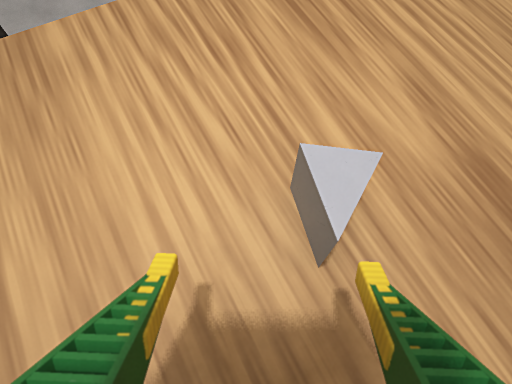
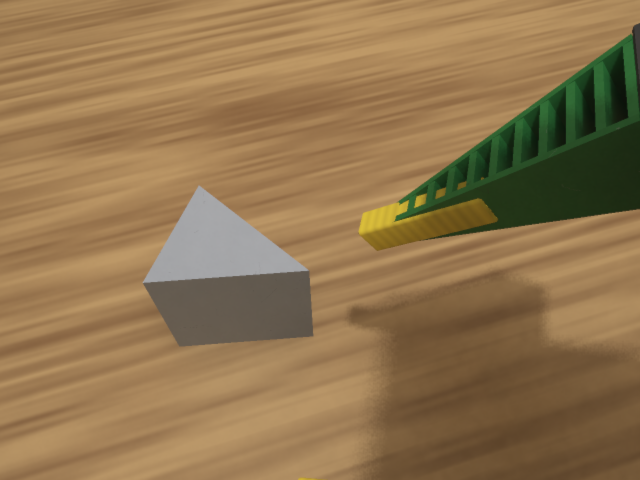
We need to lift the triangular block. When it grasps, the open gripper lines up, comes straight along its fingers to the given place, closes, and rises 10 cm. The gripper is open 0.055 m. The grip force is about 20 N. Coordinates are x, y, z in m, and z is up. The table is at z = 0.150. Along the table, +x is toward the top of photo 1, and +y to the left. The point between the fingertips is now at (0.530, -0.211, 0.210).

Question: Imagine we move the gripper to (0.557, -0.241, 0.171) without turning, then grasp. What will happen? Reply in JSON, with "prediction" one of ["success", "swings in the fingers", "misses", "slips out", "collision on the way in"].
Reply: {"prediction": "success"}

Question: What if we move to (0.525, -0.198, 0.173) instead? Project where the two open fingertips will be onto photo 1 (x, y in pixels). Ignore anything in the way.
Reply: (162, 296) and (300, 302)

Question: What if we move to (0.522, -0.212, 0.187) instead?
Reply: (191, 301) and (344, 307)

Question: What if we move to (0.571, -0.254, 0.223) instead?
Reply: (314, 130) and (483, 137)

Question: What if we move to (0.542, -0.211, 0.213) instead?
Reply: (180, 222) and (353, 229)
